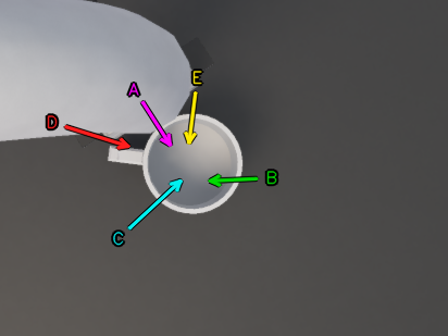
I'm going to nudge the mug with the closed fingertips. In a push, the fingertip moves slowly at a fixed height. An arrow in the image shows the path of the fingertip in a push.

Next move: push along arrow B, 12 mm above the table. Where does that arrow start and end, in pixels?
From (256, 178) to (210, 180)

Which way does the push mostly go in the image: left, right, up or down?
left

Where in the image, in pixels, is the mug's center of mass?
(183, 162)

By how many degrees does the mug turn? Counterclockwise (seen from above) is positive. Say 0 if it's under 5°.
-19
